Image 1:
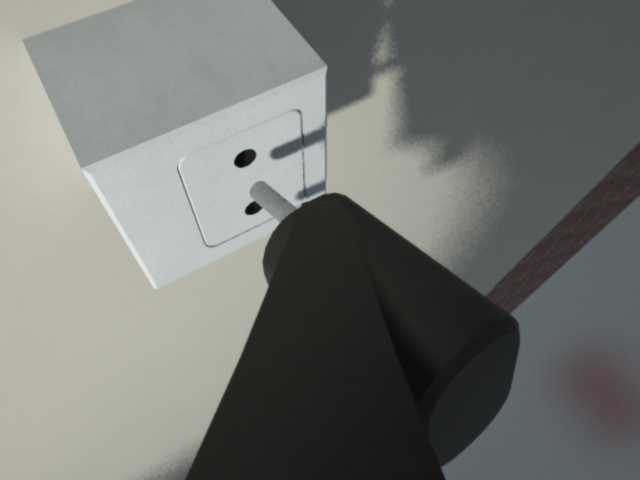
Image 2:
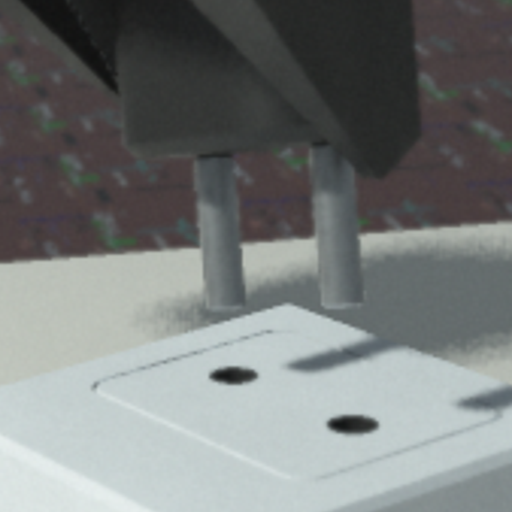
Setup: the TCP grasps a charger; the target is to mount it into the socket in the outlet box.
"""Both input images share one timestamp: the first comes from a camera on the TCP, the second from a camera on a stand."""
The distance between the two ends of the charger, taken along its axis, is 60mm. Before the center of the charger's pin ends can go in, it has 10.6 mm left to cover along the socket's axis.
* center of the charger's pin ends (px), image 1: x=267, y=220
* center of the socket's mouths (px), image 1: x=250, y=184
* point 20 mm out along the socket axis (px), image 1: x=291, y=248
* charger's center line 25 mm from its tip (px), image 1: x=336, y=282
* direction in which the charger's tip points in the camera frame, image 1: [-0.60, -0.51, 0.61]
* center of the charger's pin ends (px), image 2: x=283, y=308
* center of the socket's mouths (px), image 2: x=291, y=399
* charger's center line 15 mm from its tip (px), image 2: x=271, y=167
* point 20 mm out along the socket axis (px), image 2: x=287, y=221
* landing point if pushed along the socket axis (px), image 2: x=285, y=402
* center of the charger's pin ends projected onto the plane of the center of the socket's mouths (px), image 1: x=246, y=187

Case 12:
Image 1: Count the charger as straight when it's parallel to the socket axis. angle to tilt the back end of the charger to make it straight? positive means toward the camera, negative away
-13°

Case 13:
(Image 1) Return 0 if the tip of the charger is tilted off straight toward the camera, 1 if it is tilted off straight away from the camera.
1

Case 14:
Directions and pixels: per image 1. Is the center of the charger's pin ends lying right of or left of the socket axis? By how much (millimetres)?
1.2 mm left

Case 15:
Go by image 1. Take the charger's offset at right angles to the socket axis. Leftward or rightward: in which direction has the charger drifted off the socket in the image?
Leftward

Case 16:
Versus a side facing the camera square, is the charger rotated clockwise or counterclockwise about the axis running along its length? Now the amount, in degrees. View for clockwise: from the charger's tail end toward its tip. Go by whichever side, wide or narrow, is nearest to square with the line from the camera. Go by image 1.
22° clockwise

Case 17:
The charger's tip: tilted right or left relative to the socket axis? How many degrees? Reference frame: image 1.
11° left

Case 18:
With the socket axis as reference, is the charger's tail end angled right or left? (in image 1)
right

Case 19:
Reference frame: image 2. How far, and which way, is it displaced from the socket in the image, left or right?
0.6 mm left

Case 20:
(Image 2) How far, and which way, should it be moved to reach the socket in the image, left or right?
0.6 mm right
